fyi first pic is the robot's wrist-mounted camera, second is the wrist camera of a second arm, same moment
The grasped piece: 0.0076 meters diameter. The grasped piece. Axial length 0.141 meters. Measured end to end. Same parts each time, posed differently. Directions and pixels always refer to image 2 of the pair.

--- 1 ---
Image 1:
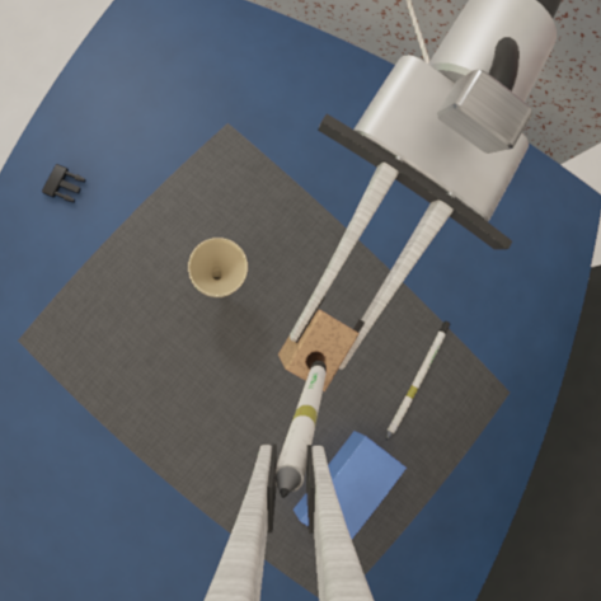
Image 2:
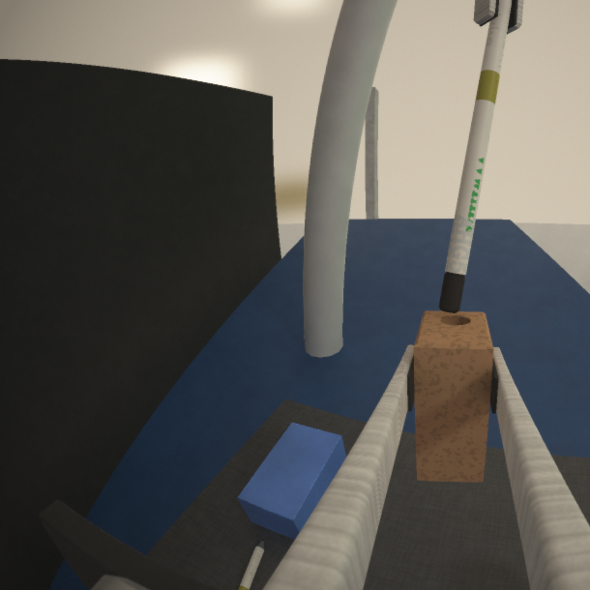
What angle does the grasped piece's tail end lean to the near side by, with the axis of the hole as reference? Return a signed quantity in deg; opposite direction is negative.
-9

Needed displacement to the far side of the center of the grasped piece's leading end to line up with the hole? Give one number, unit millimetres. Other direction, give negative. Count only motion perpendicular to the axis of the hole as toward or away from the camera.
-2

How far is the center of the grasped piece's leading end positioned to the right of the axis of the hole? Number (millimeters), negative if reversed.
-2
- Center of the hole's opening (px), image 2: (455, 320)
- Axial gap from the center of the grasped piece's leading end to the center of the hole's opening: 3 mm

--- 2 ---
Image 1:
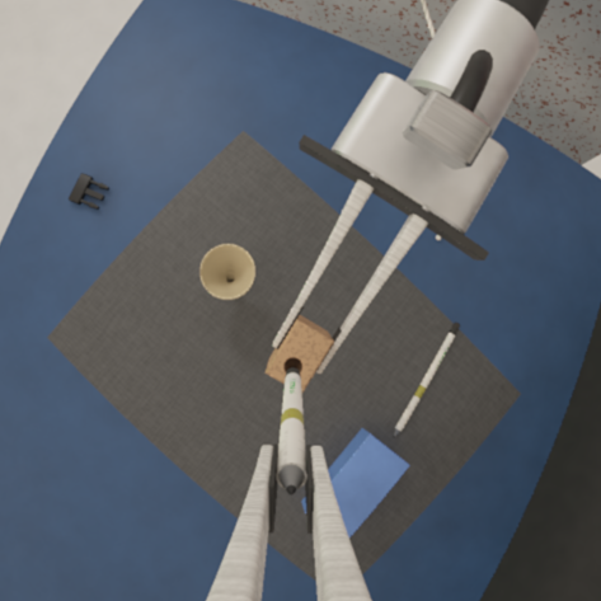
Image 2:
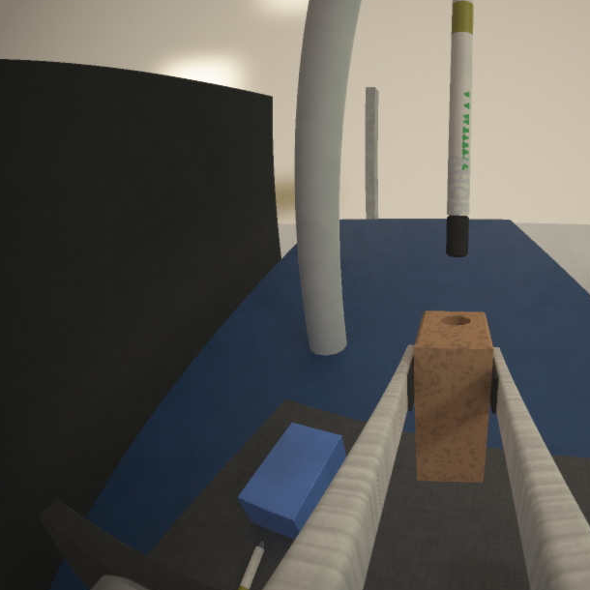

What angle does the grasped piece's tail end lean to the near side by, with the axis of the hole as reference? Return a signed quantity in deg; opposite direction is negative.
0

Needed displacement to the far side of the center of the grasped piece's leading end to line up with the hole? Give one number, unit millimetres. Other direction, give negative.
0

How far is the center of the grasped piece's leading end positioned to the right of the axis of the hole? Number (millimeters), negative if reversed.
0
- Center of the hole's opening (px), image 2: (455, 320)
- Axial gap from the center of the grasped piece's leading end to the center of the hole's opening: 23 mm

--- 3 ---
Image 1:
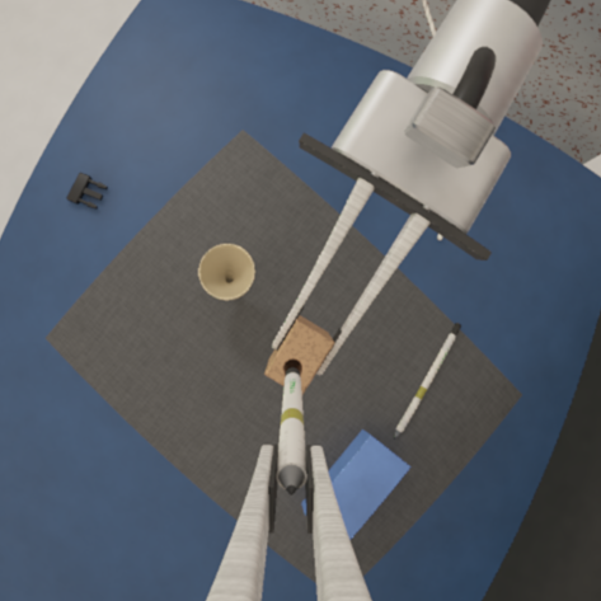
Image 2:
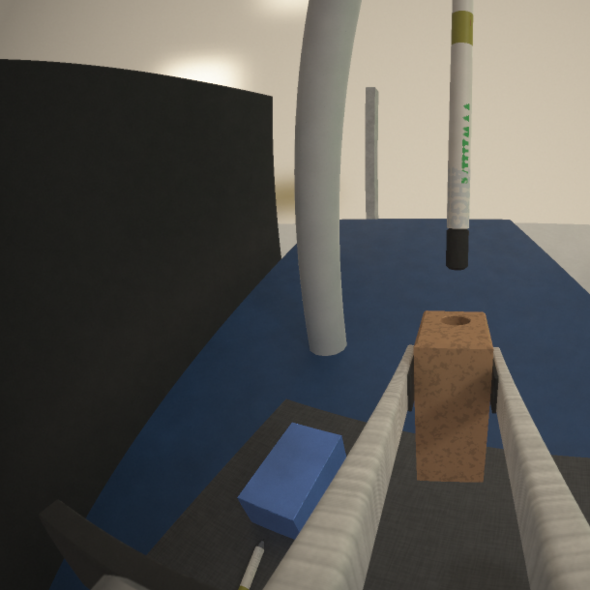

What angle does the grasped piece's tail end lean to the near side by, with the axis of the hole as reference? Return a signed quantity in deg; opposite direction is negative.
0

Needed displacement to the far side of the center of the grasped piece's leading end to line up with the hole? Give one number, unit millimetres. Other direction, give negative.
0

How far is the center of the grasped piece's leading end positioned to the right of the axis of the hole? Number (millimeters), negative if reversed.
0
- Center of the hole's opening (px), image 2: (455, 320)
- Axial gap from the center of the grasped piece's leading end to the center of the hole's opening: 19 mm
